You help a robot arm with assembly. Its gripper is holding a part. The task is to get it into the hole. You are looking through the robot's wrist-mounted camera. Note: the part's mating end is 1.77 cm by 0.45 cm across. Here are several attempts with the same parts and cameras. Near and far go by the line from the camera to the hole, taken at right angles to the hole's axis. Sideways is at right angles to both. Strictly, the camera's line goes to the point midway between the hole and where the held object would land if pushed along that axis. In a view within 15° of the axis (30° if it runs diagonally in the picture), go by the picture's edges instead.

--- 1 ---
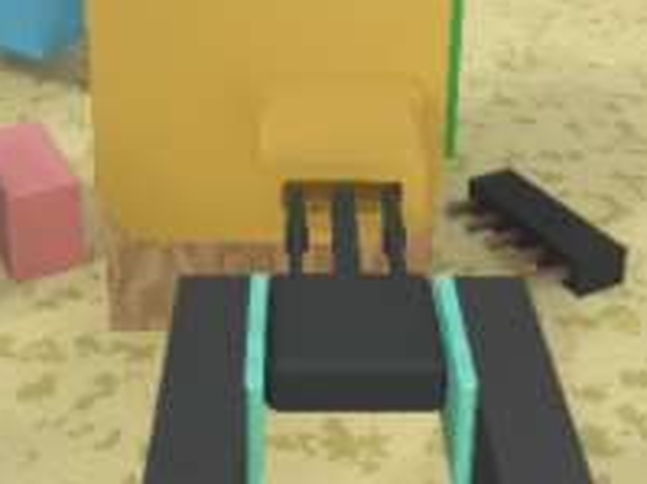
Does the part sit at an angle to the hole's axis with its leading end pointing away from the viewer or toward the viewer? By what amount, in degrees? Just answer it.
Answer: 0 deg
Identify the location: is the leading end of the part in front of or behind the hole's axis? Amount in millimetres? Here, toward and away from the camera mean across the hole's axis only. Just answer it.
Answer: 0.0 mm
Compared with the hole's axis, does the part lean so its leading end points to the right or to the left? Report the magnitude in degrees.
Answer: 0 deg
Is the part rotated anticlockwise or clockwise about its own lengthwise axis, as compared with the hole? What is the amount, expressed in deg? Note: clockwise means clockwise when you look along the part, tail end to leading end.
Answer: 0 deg
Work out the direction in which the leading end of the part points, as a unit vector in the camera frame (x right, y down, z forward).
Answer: [-0.01, -0.30, 0.95]

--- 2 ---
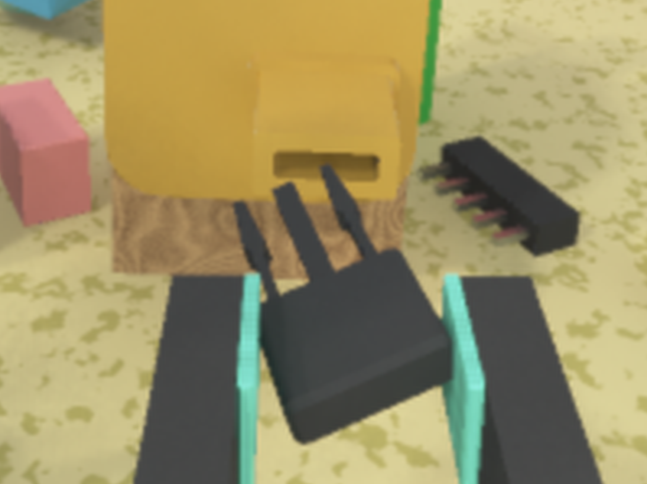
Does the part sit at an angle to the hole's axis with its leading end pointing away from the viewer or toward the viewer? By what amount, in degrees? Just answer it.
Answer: toward, 1 deg
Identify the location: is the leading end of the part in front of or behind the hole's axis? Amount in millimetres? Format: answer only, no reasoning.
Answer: in front, 10.3 mm
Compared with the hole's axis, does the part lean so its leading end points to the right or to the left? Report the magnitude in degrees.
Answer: left, 15 deg
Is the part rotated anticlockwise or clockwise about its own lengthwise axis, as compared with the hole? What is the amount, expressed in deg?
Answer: anticlockwise, 19 deg
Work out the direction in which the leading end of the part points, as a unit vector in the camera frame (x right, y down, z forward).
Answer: [-0.26, -0.35, 0.90]

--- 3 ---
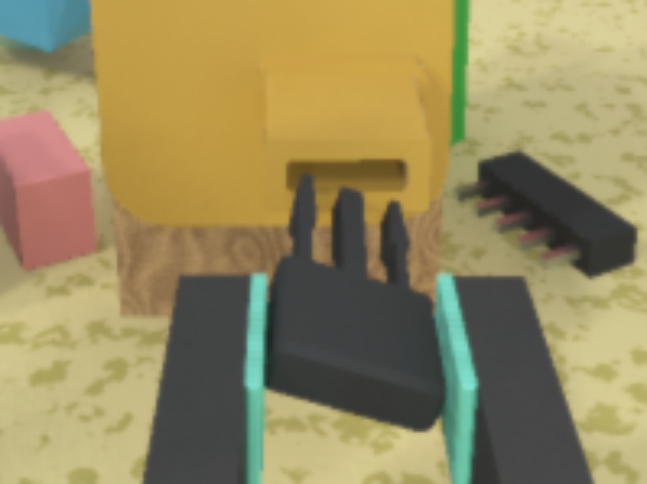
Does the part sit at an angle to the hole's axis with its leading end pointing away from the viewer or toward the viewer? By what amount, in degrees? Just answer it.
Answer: 0 deg
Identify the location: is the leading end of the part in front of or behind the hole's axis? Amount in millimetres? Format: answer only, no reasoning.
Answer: behind, 2.7 mm
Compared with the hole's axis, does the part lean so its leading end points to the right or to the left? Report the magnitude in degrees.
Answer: right, 1 deg
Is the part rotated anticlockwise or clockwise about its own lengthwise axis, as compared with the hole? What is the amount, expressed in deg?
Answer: clockwise, 19 deg
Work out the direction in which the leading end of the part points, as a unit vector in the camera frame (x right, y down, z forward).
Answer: [0.01, -0.31, 0.95]

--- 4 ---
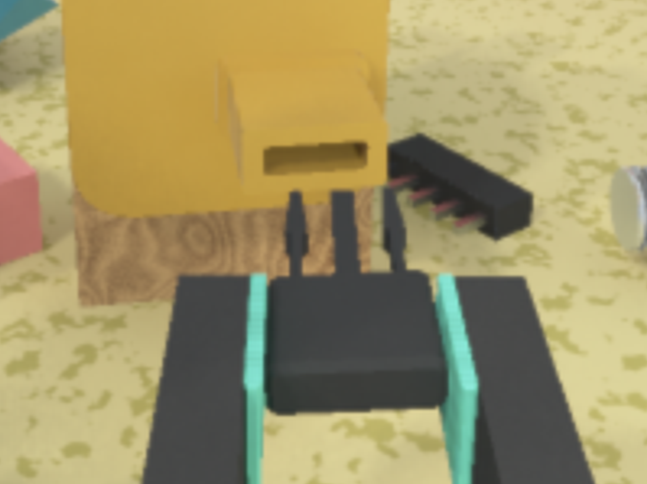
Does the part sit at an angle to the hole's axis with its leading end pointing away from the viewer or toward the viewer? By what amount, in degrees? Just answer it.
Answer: away, 3 deg
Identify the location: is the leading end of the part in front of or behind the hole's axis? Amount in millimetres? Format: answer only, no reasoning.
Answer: in front, 5.1 mm
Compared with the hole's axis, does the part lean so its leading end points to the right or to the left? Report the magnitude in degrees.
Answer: right, 8 deg
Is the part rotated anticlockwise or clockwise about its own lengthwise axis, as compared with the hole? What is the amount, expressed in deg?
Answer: anticlockwise, 3 deg
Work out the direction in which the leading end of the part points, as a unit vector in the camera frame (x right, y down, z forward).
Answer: [-0.01, -0.30, 0.95]

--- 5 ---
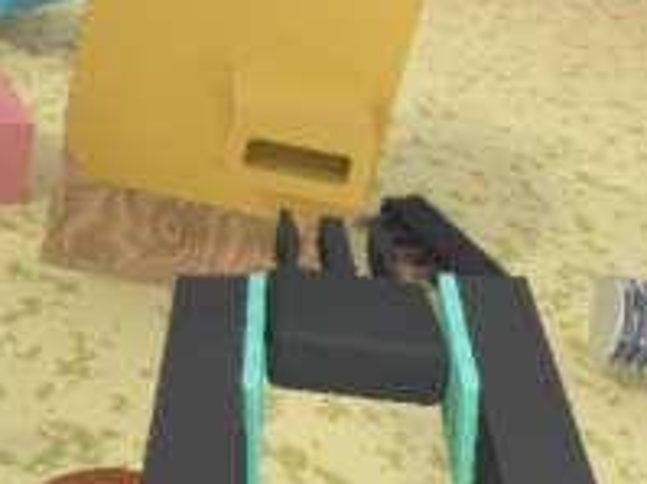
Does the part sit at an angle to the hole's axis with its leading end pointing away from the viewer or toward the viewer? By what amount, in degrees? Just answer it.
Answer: away, 6 deg
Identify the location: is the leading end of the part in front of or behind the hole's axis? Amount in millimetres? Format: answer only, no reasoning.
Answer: behind, 1.1 mm
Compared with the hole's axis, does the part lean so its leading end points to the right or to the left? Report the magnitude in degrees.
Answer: left, 3 deg
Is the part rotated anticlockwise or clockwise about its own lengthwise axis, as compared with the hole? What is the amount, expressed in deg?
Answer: anticlockwise, 4 deg
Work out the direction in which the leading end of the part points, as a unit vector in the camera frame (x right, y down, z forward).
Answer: [-0.07, -0.15, 0.99]

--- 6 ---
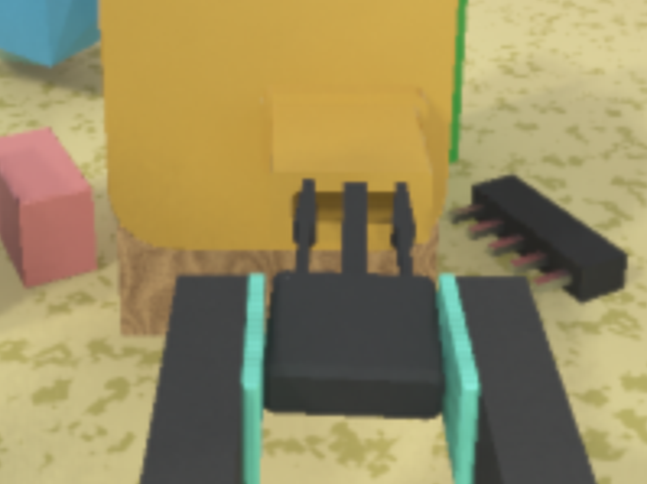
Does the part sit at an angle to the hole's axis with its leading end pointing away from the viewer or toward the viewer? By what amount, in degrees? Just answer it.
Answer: toward, 3 deg
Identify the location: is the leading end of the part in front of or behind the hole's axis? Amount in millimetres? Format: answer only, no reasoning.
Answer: in front, 5.6 mm
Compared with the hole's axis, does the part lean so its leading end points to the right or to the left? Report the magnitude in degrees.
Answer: right, 3 deg
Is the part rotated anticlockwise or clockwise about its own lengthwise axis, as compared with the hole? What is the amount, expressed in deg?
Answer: 0 deg
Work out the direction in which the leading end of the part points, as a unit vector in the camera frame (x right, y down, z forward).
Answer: [0.04, -0.36, 0.93]

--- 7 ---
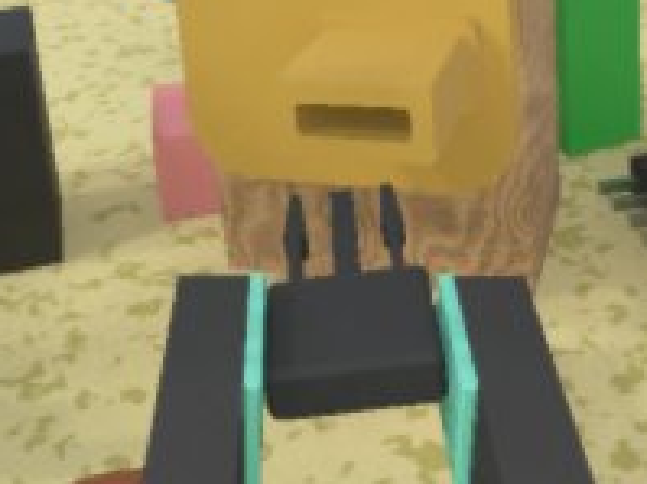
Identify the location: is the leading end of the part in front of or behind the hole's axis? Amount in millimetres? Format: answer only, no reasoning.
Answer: behind, 9.4 mm
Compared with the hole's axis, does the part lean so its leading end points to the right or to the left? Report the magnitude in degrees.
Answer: left, 18 deg
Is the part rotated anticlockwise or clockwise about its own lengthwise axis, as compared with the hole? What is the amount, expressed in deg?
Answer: anticlockwise, 2 deg
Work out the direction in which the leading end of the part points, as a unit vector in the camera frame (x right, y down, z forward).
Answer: [-0.01, -0.30, 0.95]
